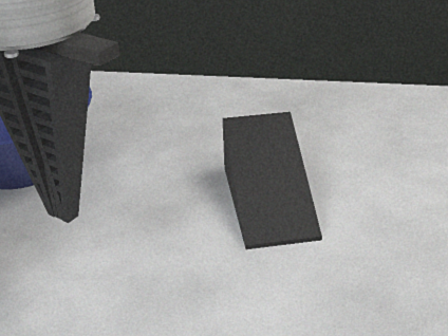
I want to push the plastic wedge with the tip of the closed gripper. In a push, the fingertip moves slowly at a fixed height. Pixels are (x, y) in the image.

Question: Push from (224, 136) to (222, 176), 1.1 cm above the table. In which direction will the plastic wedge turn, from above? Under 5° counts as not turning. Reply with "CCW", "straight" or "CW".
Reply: CCW
